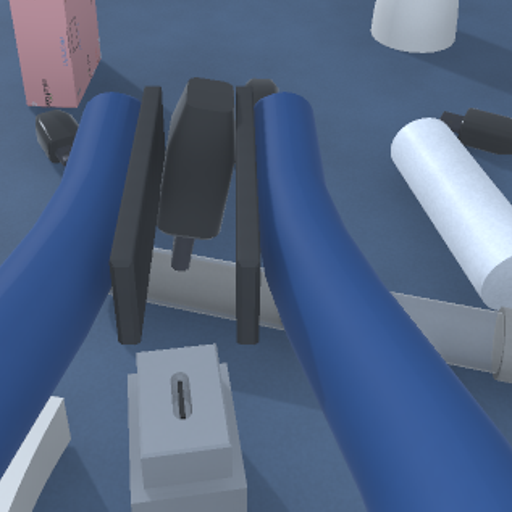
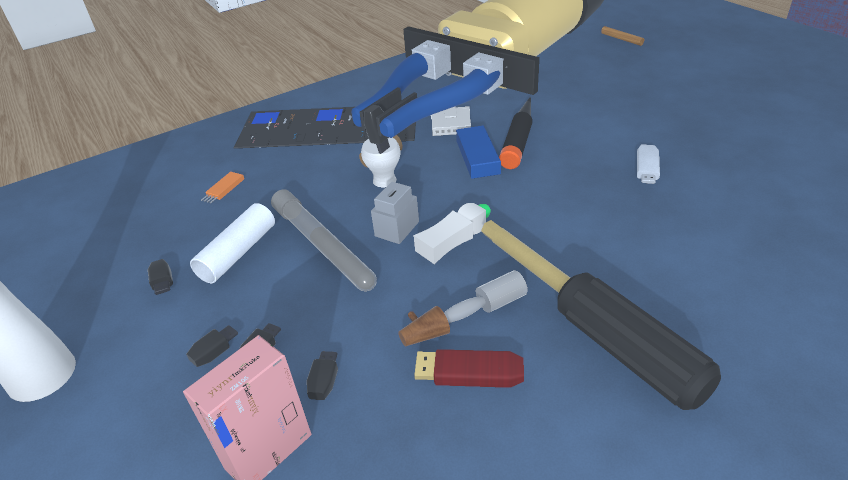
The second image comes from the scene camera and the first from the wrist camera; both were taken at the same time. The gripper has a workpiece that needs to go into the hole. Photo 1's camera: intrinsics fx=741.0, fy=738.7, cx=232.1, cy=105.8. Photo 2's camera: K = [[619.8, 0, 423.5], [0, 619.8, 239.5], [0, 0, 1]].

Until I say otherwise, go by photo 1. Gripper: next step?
Swing the workpiece's back end 10 deg to the left, pivoting on its tip. Roll it 8 deg anticlockwise, as seen from its back end. Move the workpiece 1.1 mm to the left and 0.9 mm nearer to the camera. Then slide it straight in.
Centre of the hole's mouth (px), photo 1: [181, 395]
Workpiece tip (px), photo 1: [181, 252]
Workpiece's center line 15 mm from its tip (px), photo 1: [197, 162]
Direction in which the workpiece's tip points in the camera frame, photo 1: [-0.18, 0.86, 0.48]
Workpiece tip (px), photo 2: [384, 150]
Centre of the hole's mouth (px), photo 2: [392, 192]
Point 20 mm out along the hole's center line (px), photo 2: [388, 163]
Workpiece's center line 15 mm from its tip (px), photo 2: [376, 125]
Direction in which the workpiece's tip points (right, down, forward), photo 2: [0.23, 0.78, 0.58]
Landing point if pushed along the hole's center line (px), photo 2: [390, 192]
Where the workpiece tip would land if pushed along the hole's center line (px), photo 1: [187, 389]
